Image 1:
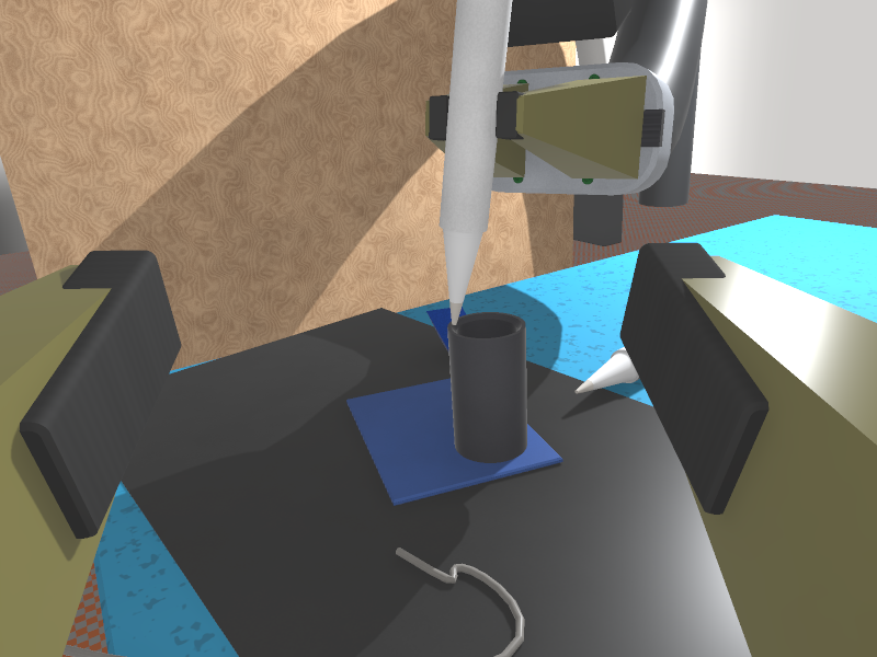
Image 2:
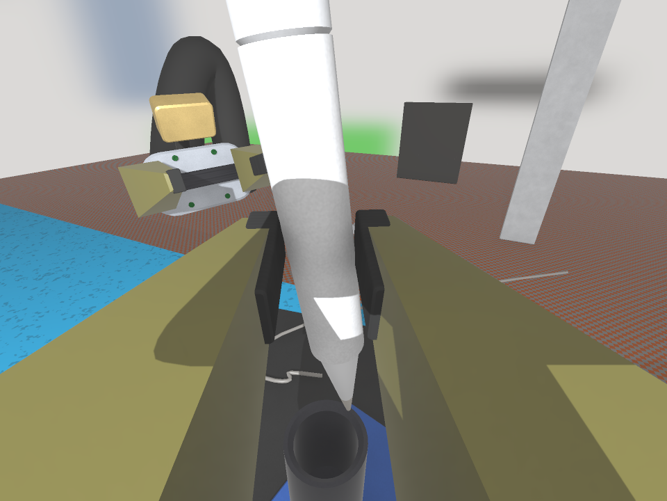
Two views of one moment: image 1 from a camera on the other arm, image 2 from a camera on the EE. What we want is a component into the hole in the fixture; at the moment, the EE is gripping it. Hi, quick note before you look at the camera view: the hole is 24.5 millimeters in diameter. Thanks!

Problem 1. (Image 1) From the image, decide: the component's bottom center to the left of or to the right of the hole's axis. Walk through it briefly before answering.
Bottom at [454, 324], hole at [486, 325]
Gap along the axis ≈ 2.6 mm
Pushed straight in, it lands at [454, 330]
Its miss has a component of 32.1 px to the left
Scale that way ≈ 2.49 px/mm
Offset = 32.1 / 2.49 = 12.9 mm
So: left
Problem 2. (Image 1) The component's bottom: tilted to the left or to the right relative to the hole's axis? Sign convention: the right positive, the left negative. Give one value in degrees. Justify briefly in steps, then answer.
Bottom at [454, 324]
50 mm back along its center line: [466, 198]
If it were straight, that would be at [447, 198]
The difference has a component of 19.0 px to the right
At about 2.71 px/mm, that's 19.0 / 2.71 = 7.0 mm
Its back end leans asin(7.0 / 50) = 8° that way, so its bottom points to the left
So: -8
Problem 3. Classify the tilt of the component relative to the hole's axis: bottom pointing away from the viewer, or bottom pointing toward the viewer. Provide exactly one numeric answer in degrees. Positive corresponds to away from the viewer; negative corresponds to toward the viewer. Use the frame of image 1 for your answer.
+1
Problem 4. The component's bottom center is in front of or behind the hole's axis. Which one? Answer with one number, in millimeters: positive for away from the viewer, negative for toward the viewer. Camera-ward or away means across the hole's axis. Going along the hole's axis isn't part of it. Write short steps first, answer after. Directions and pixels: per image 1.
Image 1: bottom at [454, 324], hole at [486, 325]
Image 2: bottom at [348, 408], hole at [325, 438]
Let g be the gap along the axis, d the offset away from image 1's camera, and s the offset to the right in image 1
s ≈ -12.9 mm
In image 1 it looks 0.9 mm out along the axis: 0.93 g + 0.35 d + 0.01 s = 0.9
In image 2 it looks 9.8 mm out along the axis: 0.49 g - 0.76 d - 0.43 s = 9.8
Solving: g = 2.6 mm, d = -3.9 mm
So: -3.9
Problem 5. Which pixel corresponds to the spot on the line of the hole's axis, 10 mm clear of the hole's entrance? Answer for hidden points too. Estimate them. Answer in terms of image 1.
[485, 301]
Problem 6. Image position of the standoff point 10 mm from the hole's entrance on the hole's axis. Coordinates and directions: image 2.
[325, 422]
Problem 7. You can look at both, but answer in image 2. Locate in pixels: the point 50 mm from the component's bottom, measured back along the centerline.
[332, 317]
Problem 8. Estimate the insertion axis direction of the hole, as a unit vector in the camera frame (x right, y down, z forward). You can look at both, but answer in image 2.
[-0.01, 0.89, 0.46]
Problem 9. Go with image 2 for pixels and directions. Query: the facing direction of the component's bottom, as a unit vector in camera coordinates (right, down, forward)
[0.12, 0.85, 0.51]
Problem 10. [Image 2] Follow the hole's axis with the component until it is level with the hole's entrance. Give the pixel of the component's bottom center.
[348, 412]
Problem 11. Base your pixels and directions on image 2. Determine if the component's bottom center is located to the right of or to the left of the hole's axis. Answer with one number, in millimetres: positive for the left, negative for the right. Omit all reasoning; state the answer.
-8.6
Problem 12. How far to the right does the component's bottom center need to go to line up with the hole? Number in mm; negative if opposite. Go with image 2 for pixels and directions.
-8.6
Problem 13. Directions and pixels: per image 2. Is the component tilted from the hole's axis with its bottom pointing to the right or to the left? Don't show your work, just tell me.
right
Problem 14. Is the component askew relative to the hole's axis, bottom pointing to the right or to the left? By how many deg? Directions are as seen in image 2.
right, 7 deg
